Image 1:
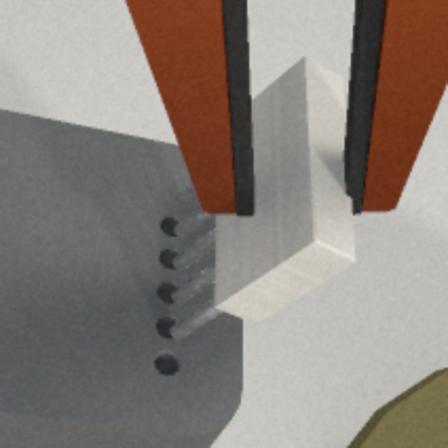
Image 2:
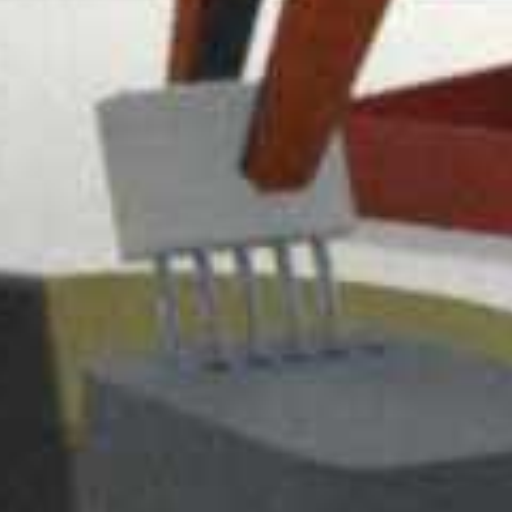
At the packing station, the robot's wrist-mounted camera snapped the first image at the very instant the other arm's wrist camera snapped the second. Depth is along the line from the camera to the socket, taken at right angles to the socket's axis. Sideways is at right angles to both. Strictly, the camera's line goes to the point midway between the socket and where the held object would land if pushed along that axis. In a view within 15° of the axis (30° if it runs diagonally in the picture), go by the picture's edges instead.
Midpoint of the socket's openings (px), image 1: (169, 291)
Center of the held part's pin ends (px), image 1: (178, 264)
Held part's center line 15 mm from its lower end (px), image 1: (252, 210)
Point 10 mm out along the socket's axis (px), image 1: (191, 250)
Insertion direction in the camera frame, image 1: [-0.33, 0.49, 0.80]
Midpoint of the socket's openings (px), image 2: (295, 357)
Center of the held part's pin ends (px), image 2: (259, 353)
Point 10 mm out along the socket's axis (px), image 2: (298, 265)
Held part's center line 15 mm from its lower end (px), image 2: (235, 215)
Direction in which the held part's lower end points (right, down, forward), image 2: [0.17, 0.98, -0.07]
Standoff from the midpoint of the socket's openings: 0.6 mm
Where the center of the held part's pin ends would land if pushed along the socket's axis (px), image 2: (259, 359)
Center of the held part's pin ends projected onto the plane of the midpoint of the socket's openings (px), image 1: (177, 266)
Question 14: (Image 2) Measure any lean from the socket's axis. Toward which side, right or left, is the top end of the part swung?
left
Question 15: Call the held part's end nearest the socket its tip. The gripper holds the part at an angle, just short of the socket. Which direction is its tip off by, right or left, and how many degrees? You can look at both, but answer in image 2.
Right, 12.1 degrees
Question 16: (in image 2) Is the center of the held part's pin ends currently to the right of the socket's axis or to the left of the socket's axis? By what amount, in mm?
Left, 3.8 mm
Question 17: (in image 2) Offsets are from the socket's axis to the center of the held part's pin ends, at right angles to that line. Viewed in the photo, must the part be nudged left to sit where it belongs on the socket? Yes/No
No
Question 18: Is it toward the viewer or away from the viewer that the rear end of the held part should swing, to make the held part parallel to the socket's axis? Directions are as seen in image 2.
Toward
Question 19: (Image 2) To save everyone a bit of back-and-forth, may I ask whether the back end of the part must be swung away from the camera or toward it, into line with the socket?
Toward
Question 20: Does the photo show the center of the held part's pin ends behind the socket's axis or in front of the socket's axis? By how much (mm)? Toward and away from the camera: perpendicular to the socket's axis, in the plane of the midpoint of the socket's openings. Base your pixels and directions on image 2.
In front, 1.5 mm
